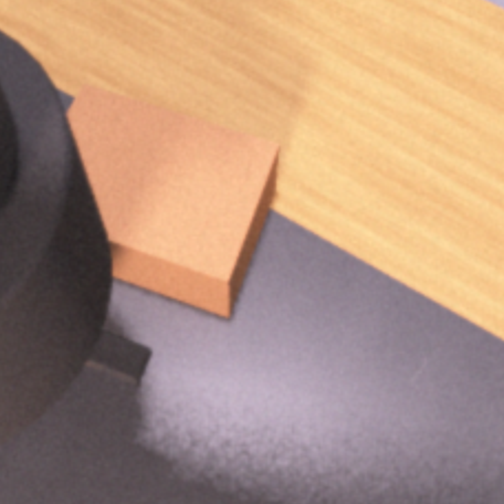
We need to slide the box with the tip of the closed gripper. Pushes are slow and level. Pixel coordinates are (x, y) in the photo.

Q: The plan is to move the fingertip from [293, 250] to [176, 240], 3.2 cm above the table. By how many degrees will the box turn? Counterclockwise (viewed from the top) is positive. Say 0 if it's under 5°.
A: -16
